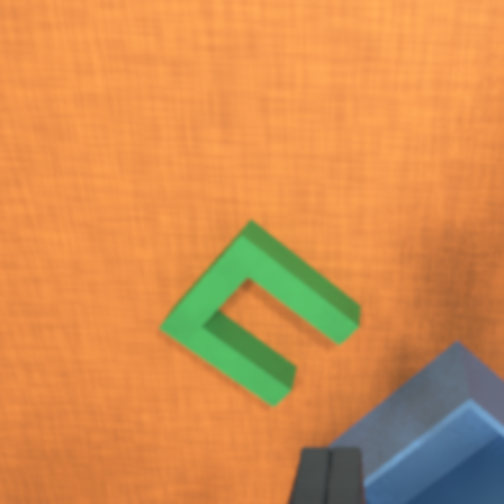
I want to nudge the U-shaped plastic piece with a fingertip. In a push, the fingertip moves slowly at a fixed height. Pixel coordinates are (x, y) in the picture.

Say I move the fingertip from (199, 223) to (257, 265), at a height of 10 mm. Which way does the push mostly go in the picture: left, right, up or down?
right

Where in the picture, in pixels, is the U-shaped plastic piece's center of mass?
(253, 309)

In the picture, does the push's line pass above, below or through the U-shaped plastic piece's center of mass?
Above it

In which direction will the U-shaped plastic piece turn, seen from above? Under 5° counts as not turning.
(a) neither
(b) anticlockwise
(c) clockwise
c
